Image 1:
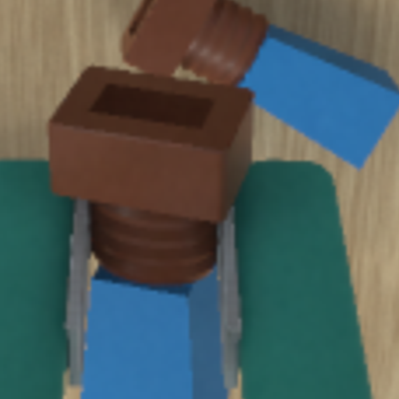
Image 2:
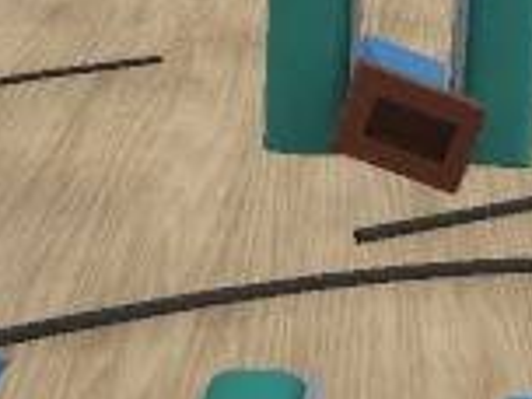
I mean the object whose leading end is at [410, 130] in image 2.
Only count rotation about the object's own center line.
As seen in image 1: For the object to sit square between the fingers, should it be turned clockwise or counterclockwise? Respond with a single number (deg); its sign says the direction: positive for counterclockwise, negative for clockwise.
17

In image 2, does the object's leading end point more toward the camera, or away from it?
toward

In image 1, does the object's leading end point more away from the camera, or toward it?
toward

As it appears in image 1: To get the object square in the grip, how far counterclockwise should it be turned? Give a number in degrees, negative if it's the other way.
17

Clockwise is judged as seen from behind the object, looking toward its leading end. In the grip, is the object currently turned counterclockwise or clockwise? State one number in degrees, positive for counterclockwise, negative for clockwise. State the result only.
17
